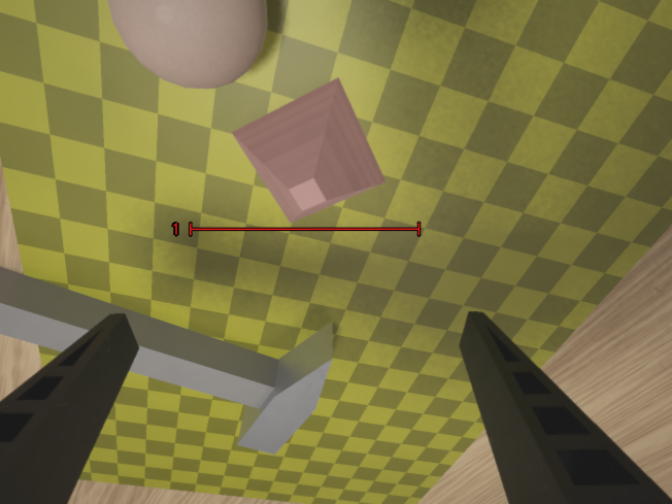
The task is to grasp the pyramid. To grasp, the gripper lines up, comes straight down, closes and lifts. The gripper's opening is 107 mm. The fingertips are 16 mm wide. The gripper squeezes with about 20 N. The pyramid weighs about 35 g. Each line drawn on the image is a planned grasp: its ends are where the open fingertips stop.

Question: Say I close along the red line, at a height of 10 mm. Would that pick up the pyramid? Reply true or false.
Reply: false
